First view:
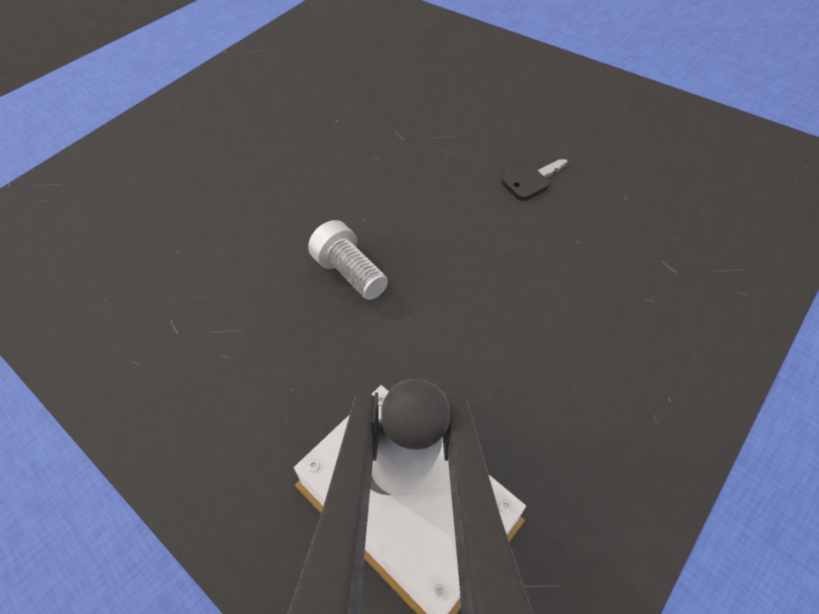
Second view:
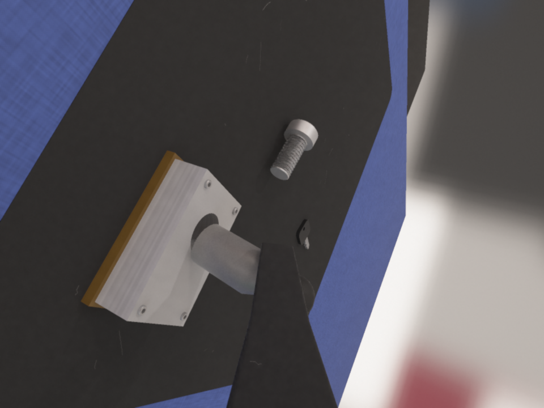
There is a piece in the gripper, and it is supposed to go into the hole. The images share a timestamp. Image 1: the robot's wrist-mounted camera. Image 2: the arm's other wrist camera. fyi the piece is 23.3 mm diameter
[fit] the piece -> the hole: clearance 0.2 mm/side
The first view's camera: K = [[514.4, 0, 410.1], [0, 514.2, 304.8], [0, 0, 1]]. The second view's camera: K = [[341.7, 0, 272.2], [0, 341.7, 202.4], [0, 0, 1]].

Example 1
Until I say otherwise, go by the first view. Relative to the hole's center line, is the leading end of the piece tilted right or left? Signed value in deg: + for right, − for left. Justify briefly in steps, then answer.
Leading end at [400, 464]
50 mm back along its center line: [414, 418]
If it were straight, that would be at [397, 406]
The difference has a component of 15.6 px right
At about 3.25 px/mm, that's 15.6 / 3.25 = 4.8 mm
Its back end leans asin(4.8 / 50) = 6° that way, so its leading end points left
Final answer: -6
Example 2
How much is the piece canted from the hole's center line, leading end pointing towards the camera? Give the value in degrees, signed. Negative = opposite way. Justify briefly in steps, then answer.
Leading end at [400, 464]
50 mm back along its center line: [414, 418]
If it were straight, that would be at [397, 406]
The difference has a component of 12.5 px closer to the camera
At about 2.99 px/mm, that's 12.5 / 2.99 = 4.2 mm
Its back end leans asin(4.2 / 50) = 5° that way, so its leading end points farther from the camera
Final answer: -5
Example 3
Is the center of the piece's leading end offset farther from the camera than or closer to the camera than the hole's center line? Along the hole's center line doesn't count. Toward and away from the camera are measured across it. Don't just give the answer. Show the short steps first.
The first view: leading end at [400, 464], hole at [388, 464]
The second view: leading end at [206, 243], hole at [205, 234]
Let g be the gap along the axis, d the offset away from the first view's camera, and s the offset to the right in the first view
s ≈ 4.4 mm
In the first view it looks -0.7 mm out along the axis: 0.35 g + 0.94 d - 0.03 s = -0.7
In the second view it looks 2.4 mm out along the axis: 0.86 g + 0.38 d + 0.34 s = 2.4
Solving: g = 1.6 mm, d = -1.2 mm
Final answer: closer
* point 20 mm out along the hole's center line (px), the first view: [386, 444]
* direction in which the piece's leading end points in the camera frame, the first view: [-0.10, 0.54, 0.83]
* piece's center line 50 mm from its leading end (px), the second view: [285, 292]
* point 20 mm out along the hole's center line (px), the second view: [237, 247]
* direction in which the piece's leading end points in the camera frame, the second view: [-0.82, -0.41, 0.39]
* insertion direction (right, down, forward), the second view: [-0.88, -0.30, 0.37]
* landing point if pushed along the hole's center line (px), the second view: [204, 242]
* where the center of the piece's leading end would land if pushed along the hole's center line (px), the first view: [400, 466]
